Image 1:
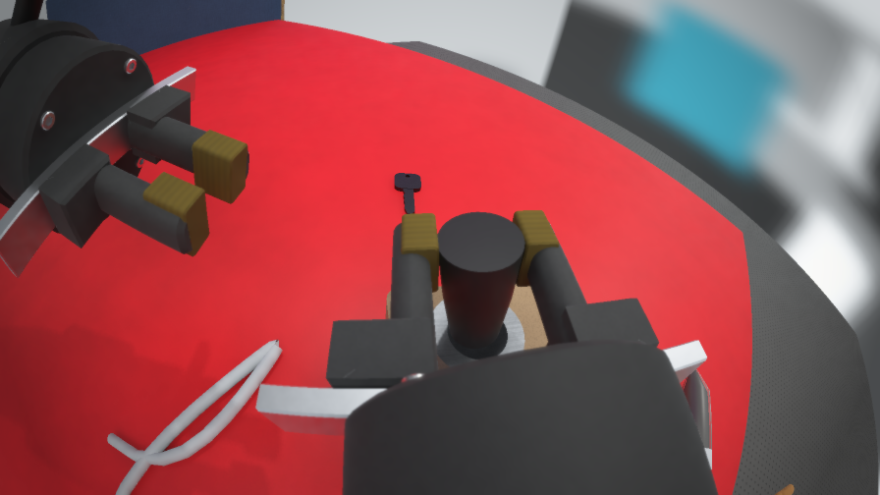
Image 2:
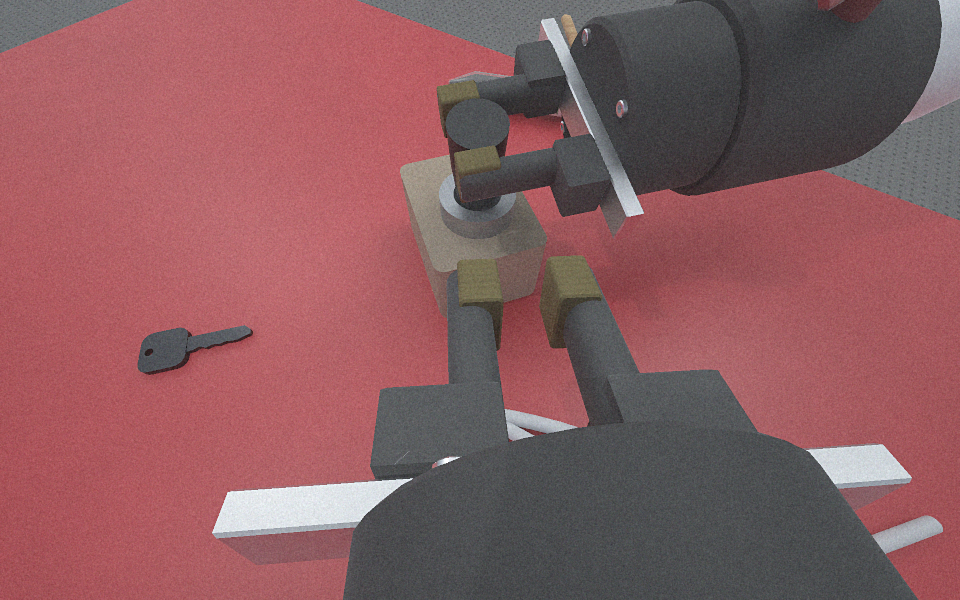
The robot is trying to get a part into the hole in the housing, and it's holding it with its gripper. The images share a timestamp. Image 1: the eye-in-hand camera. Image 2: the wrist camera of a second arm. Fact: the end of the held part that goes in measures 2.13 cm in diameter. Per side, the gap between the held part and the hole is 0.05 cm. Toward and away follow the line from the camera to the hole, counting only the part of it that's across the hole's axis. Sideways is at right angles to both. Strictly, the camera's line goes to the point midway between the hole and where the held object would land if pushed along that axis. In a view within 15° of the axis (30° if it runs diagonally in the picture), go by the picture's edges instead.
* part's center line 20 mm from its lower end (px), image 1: (477, 291)
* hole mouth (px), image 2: (477, 193)
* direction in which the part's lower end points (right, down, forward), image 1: [0.04, 0.72, 0.69]
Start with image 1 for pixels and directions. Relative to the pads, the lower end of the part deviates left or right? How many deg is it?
3.1° right
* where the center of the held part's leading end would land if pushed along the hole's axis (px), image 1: (473, 329)
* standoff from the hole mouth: 2.3 mm
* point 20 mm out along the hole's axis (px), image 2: (477, 157)
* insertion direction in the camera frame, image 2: [-0.01, 0.51, 0.86]
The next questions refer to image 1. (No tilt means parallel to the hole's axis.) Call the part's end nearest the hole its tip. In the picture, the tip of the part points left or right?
right
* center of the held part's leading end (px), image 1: (474, 326)
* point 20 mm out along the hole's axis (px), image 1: (494, 299)
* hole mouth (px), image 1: (478, 331)
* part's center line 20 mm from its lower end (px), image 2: (477, 163)
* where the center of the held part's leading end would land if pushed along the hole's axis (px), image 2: (476, 196)
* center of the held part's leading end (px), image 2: (476, 192)
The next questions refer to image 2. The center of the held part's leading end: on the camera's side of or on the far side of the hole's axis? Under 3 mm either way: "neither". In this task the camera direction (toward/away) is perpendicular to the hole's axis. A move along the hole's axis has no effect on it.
neither
